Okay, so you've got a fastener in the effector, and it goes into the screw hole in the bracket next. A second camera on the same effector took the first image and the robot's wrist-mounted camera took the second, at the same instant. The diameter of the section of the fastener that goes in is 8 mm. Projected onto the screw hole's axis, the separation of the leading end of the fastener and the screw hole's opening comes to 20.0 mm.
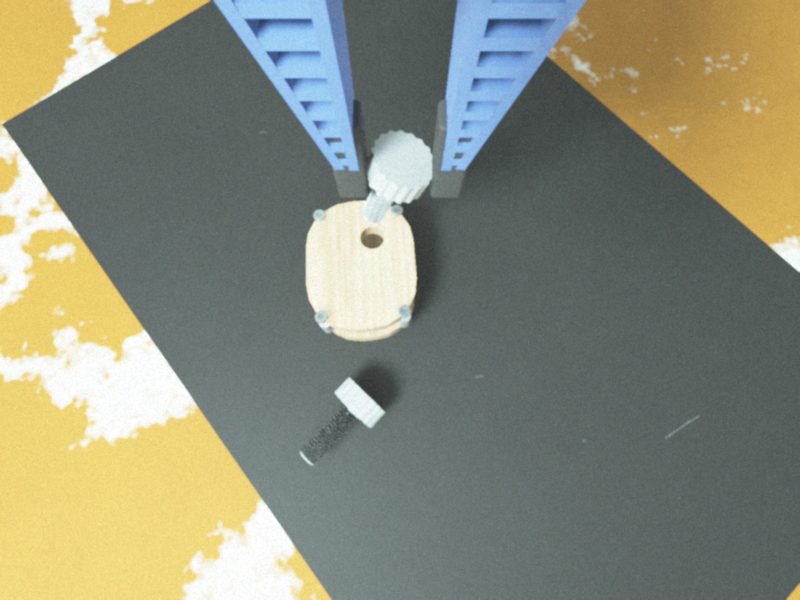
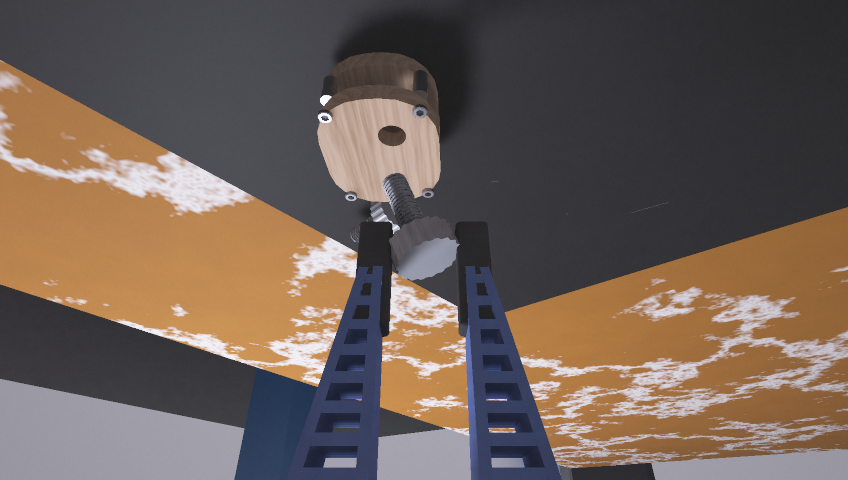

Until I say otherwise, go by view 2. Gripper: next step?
Swing the fastener's tail end 20° left and 5° away from the camera, pivoting on its tip. Move the fastener 1.3 mm left. Then guide it straight in.
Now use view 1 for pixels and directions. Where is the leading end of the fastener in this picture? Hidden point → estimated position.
[372, 213]
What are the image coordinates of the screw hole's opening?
[372, 237]
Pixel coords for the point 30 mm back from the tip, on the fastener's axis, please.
[402, 162]
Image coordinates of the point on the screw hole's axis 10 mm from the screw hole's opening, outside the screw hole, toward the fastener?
[370, 226]
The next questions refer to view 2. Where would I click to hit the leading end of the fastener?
[393, 181]
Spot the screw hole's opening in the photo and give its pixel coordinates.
[392, 136]
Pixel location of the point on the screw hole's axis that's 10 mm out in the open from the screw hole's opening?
[390, 158]
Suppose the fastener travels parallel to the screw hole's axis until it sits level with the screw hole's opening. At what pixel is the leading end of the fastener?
[395, 136]
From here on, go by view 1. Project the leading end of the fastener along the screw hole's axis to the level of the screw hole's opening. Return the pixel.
[375, 237]
